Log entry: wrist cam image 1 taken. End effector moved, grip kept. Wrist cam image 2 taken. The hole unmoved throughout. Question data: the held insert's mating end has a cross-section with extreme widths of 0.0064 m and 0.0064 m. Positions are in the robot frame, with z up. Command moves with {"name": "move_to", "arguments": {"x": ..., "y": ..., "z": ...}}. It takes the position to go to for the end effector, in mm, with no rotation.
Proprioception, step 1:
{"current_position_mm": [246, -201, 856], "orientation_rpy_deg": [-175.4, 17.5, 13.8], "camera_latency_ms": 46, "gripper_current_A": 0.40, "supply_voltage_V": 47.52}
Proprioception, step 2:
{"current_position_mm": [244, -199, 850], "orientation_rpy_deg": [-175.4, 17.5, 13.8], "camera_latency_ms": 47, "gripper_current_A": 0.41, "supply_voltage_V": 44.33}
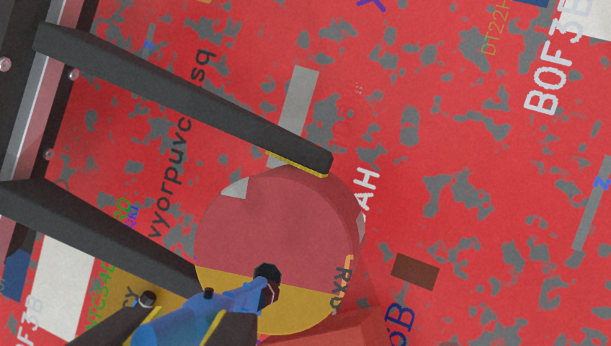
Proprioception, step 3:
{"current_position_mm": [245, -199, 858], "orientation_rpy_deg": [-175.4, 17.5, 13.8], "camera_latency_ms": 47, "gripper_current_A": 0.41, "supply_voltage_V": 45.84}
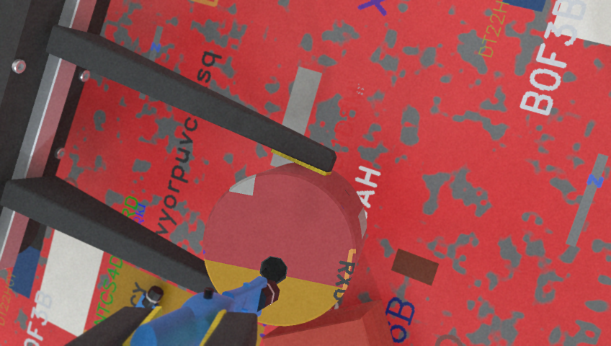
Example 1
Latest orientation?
[-175.4, 17.5, 13.8]
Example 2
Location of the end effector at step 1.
[246, -201, 856]
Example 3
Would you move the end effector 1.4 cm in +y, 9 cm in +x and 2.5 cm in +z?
{"name": "move_to", "arguments": {"x": 335, "y": -185, "z": 883}}
